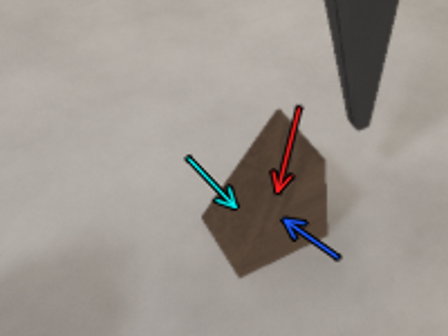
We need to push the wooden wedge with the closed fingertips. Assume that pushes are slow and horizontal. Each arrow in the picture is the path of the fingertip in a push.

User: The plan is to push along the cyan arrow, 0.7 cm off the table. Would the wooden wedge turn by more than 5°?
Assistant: Yes.
